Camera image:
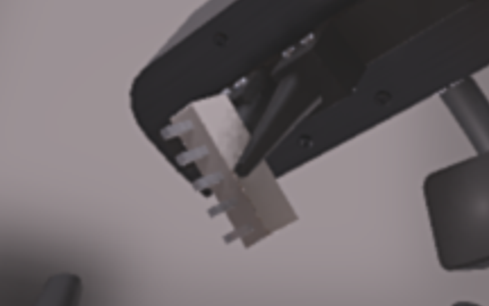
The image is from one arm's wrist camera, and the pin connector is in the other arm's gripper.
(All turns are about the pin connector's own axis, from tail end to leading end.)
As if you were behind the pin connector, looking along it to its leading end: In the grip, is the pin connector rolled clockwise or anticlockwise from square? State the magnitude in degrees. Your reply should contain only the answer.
5° clockwise
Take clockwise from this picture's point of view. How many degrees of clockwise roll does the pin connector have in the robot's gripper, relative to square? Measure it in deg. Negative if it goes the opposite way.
-5
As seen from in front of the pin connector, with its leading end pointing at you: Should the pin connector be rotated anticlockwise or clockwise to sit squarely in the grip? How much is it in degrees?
5° clockwise
